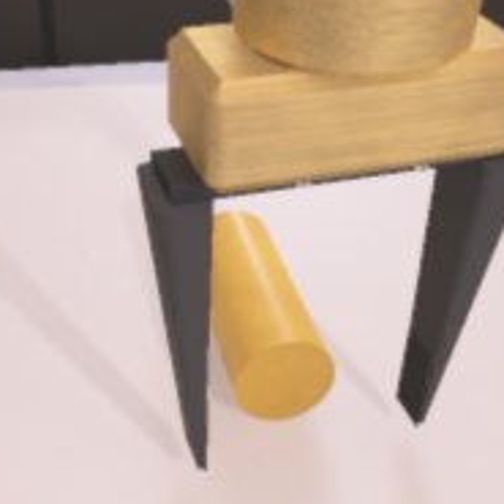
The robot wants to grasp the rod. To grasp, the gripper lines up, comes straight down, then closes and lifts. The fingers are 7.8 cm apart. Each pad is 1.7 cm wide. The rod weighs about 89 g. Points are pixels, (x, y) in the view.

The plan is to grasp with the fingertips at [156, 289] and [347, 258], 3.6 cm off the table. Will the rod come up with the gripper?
No.
